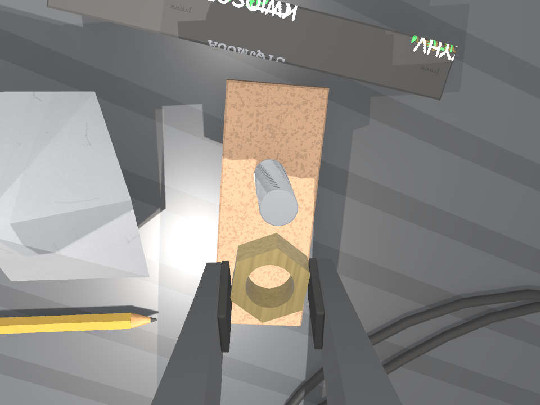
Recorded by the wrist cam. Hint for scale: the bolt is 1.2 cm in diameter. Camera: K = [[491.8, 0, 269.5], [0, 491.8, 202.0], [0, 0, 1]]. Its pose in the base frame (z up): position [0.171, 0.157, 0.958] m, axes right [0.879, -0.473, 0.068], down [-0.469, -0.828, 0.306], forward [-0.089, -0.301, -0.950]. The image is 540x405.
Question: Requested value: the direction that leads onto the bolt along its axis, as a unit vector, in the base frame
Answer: [0.00, 0.00, -1.00]
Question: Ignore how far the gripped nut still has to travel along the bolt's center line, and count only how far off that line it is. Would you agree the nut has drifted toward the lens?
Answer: No
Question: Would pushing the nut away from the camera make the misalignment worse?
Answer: Yes
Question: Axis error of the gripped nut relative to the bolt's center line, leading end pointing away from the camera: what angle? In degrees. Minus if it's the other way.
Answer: -2
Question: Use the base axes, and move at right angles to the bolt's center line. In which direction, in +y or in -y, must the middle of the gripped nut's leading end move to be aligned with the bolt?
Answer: +y
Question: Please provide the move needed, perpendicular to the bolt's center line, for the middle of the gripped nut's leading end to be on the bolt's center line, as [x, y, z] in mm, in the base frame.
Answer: [9.5, 9.9, 0.0]
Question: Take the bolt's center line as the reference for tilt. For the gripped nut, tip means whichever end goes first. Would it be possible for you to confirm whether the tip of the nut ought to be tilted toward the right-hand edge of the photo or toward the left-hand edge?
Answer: It ought to be tilted toward the left-hand edge.
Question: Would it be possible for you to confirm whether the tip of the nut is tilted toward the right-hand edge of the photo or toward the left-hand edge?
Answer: It is tilted toward the right-hand edge.
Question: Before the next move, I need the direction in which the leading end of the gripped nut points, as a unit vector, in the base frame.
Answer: [0.06, 0.01, -1.00]
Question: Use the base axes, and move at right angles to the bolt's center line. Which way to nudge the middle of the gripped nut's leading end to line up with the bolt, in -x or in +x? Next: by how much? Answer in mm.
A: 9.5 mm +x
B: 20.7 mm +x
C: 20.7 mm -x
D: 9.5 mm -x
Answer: A
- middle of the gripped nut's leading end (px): [269, 268]
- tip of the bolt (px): [278, 208]
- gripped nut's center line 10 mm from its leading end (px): [269, 286]
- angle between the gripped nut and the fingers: 14°
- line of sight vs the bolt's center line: 19°
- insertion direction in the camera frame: [-0.07, -0.31, 0.95]
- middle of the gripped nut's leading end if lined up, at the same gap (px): [282, 223]
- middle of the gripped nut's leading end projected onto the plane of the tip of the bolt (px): [266, 249]
